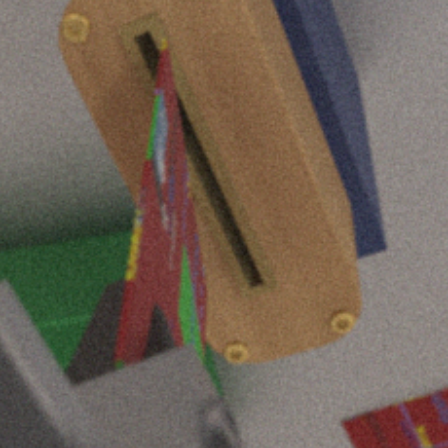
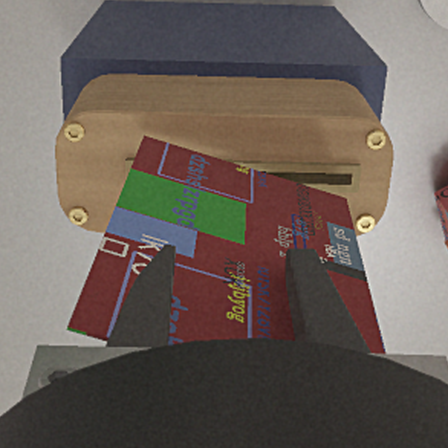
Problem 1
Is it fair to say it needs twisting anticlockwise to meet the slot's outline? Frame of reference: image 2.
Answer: Yes
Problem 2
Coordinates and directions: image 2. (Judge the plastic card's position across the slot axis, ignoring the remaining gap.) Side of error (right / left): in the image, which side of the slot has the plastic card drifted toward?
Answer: Right
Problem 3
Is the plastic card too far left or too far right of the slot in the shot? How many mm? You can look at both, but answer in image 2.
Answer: Right, 1.0 mm
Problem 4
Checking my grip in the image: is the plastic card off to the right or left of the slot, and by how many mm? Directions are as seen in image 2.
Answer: Right, 1.0 mm
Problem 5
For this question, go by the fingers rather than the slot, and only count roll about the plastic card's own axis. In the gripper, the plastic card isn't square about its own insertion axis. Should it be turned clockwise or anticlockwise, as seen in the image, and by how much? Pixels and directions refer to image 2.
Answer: anticlockwise, 16°
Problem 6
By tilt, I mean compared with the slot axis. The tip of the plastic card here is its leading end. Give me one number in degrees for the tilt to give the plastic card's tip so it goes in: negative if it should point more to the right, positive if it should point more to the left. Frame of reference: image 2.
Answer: +3°
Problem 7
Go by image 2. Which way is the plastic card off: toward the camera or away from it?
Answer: Toward the camera, 2.9 mm.
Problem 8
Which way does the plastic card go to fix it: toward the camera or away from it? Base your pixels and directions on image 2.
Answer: Away from the camera, 2.9 mm.
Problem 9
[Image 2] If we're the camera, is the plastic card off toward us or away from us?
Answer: toward us
